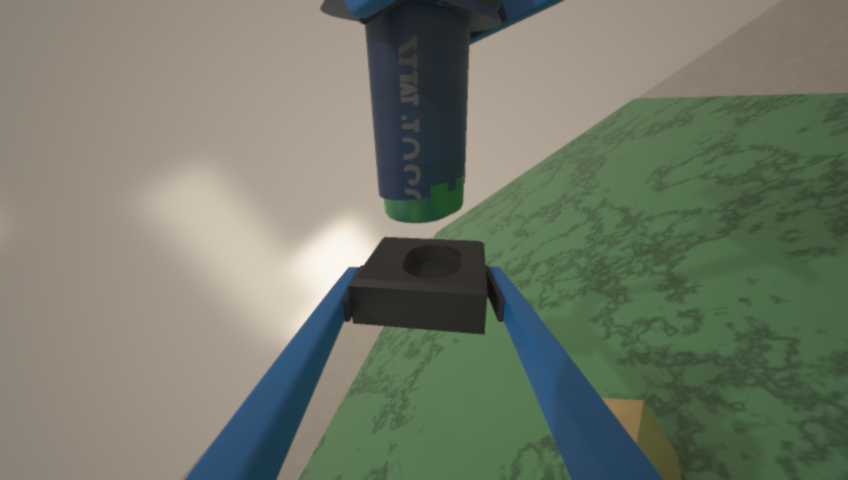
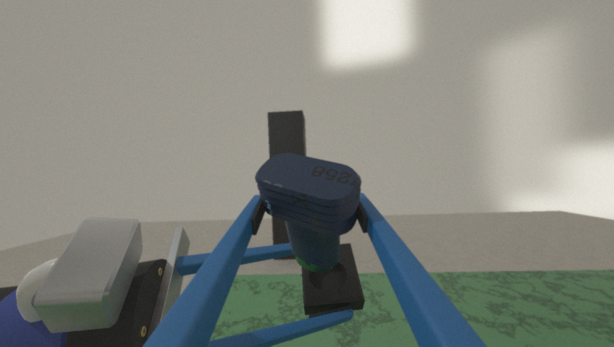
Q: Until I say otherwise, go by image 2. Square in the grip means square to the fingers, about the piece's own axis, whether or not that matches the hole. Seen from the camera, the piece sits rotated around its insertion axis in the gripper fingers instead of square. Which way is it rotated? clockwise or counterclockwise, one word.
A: clockwise
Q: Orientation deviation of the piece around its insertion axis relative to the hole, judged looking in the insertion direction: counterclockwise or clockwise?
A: clockwise
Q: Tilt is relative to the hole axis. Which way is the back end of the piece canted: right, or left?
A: It's canted left.
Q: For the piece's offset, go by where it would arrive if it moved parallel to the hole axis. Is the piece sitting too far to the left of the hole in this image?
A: Yes
